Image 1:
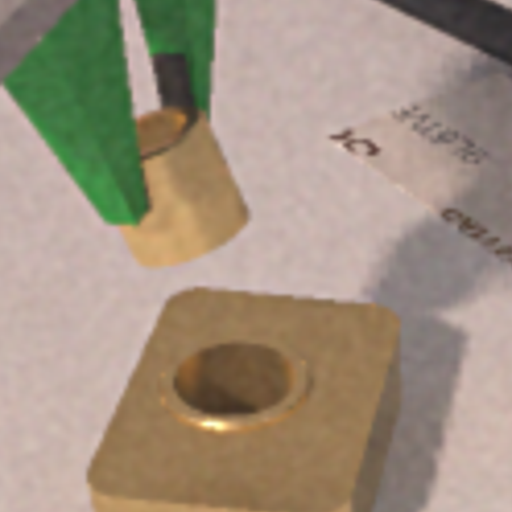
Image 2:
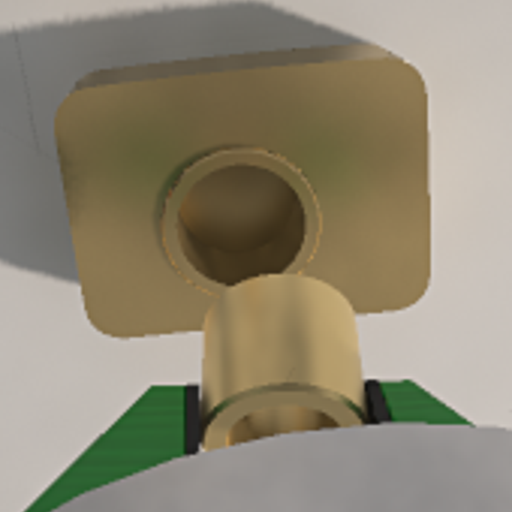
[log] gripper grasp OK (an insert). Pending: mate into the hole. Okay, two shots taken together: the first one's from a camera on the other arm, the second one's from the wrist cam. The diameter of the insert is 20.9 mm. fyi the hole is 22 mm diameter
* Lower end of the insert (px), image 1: (192, 234)
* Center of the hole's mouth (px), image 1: (235, 378)
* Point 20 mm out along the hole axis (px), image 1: (225, 289)
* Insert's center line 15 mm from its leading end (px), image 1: (154, 155)
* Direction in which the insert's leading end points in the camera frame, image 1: [0.28, 0.77, 0.58]
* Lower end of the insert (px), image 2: (280, 330)
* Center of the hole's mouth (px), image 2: (241, 227)
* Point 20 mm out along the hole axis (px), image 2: (249, 271)
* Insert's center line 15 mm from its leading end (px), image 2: (284, 416)
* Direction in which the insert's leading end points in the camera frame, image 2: [0.04, -0.72, 0.69]
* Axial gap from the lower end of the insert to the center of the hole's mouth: 33.0 mm
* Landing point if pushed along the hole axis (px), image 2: (261, 245)
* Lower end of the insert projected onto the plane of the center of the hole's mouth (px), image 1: (210, 387)
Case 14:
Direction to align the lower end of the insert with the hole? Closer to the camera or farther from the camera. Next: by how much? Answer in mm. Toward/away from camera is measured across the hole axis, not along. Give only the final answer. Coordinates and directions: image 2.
Closer, 4.0 mm
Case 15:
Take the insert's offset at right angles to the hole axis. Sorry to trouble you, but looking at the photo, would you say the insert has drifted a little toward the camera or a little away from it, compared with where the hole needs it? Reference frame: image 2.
away
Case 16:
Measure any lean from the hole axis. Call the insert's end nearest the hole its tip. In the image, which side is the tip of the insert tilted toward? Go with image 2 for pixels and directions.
Right
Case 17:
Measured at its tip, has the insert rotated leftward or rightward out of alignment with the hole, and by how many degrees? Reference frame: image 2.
Rightward, 6.2°
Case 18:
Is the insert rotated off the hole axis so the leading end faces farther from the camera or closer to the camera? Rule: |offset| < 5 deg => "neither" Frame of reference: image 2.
Closer
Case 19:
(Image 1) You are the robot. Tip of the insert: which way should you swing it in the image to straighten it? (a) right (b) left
b
